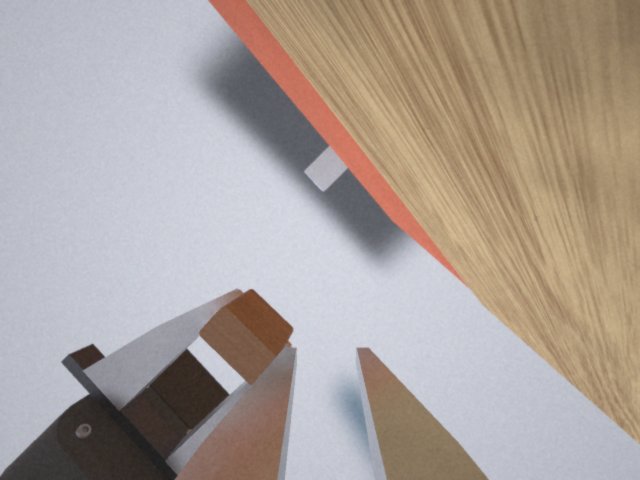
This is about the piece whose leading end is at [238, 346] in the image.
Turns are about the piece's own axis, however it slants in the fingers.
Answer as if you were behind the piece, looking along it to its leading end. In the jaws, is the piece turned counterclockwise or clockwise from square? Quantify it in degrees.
clockwise, 3 degrees

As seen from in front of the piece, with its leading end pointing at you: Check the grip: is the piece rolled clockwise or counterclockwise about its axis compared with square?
counterclockwise
